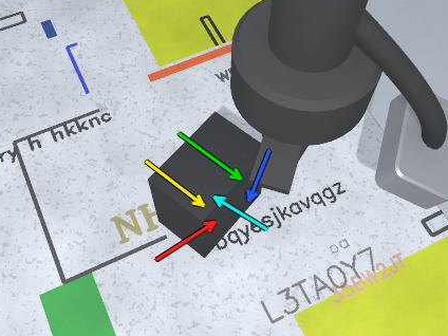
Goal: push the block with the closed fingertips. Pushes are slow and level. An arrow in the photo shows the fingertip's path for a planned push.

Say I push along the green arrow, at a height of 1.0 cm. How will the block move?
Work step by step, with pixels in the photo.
The push goes from (179, 134) to (240, 178).
In the photo, it goes mostly right.
The center of mass is at (209, 187). Projected to the push's height, it's at (210, 202).
The push's line passes above the center of mass.
Pushing right, above the center of mass, turns it clockwise.
Answer: It slides, and turns clockwise by about 50° (seen from above).
